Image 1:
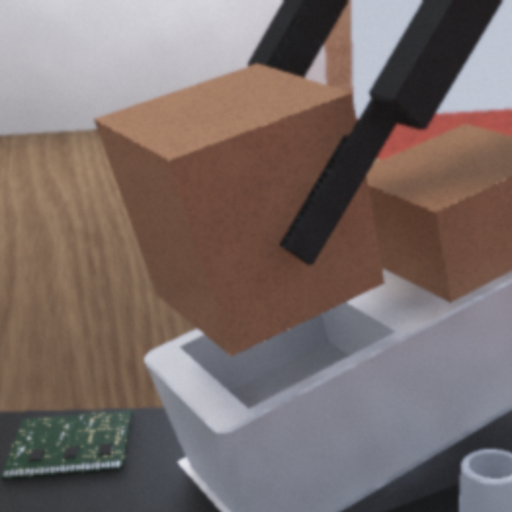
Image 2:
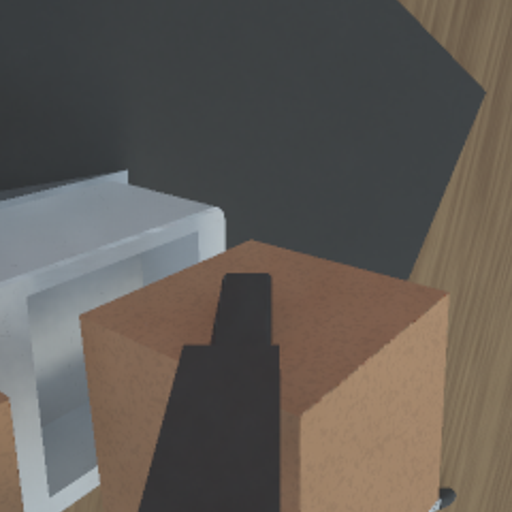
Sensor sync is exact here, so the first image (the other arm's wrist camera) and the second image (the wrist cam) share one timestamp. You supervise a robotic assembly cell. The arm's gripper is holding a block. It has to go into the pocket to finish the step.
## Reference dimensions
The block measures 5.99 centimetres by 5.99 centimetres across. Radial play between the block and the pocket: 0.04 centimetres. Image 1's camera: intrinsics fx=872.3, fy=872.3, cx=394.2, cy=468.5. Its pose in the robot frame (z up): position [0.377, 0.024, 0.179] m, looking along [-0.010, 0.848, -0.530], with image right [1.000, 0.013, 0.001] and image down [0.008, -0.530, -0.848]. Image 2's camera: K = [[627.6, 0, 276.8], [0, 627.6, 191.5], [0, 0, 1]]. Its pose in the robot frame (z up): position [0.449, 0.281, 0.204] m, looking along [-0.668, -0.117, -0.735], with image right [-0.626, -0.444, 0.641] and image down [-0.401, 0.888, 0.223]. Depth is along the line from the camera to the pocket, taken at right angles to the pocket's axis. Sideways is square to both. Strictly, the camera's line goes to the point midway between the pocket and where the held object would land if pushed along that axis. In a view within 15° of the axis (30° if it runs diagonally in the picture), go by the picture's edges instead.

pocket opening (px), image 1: (283, 339)
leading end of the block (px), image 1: (267, 290)
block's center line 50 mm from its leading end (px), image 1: (229, 148)
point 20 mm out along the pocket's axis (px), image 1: (268, 291)
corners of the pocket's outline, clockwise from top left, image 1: (178, 346), (312, 282), (396, 331), (248, 409)
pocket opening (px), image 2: (129, 354)
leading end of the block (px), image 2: (183, 372)
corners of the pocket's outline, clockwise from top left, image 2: (26, 296), (198, 230), (202, 394), (49, 498)
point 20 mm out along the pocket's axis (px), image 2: (177, 377)
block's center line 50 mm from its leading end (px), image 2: (333, 443)
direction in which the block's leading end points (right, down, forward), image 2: [-0.78, -0.15, 0.61]
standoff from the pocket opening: 21.6 mm
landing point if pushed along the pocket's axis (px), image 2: (131, 347)
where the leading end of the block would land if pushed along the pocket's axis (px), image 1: (283, 342)

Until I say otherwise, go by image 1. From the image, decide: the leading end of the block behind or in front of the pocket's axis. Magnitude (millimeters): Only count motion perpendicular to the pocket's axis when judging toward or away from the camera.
in front, 2.1 mm

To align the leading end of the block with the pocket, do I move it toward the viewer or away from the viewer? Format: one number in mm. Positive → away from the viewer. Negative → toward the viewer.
2.1

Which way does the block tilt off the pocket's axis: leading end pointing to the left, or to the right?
left

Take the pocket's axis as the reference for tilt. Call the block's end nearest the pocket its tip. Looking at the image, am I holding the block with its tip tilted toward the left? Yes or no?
Yes

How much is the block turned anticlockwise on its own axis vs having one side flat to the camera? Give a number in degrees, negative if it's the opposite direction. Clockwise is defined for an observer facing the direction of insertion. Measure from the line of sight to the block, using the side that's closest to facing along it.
22

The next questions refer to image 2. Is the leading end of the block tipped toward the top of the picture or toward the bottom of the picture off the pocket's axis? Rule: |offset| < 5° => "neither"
neither

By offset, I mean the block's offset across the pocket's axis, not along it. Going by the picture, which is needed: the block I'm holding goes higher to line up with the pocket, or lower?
lower

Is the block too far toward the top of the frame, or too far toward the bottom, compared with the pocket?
Too far toward the top
